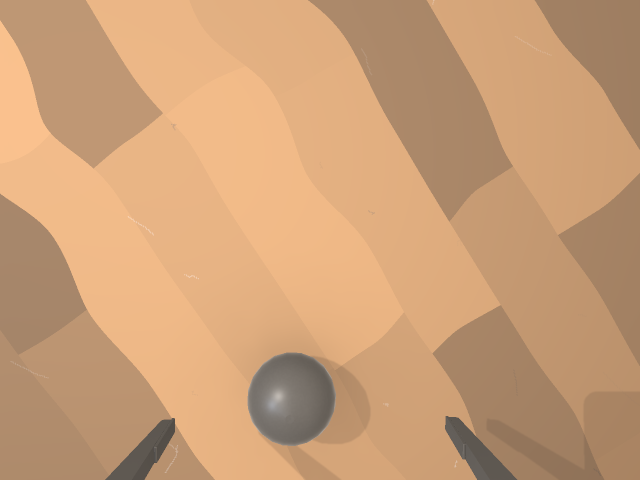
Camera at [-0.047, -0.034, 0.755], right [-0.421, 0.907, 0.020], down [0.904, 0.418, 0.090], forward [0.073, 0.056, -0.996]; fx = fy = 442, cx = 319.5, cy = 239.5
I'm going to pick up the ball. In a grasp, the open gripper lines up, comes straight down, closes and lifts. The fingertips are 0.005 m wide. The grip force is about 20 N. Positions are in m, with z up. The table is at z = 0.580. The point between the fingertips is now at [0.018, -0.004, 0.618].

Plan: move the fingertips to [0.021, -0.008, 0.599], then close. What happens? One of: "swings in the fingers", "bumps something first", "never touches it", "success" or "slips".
success

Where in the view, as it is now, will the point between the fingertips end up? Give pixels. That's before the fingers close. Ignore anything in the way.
[297, 400]

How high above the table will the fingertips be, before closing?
0.019 m

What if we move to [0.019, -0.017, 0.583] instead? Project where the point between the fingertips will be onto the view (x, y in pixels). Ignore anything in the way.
[281, 371]

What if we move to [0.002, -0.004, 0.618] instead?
[331, 381]

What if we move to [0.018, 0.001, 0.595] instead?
[324, 399]

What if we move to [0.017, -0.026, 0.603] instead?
[256, 377]

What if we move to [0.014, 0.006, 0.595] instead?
[339, 395]
